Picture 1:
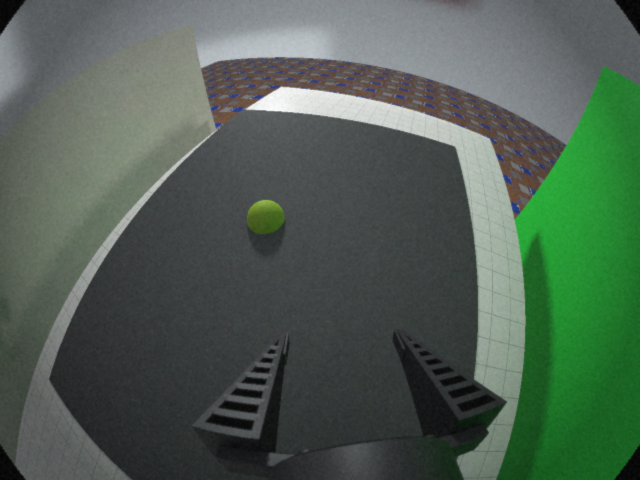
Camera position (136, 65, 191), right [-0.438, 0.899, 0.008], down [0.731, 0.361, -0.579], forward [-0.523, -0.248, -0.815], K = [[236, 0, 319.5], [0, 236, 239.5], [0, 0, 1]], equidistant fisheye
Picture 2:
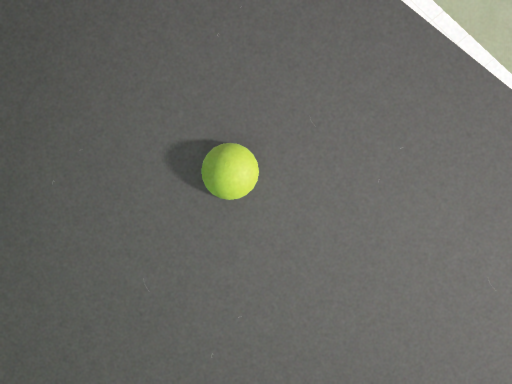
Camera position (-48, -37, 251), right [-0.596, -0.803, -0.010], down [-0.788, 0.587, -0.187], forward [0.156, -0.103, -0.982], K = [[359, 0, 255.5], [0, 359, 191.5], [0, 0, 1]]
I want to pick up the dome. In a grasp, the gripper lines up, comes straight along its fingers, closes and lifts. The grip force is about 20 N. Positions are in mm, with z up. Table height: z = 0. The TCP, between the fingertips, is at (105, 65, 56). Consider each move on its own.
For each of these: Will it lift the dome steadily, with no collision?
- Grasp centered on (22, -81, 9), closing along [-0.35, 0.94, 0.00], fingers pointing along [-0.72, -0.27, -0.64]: No
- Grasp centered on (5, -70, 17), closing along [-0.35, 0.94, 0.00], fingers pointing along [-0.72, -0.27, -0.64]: No
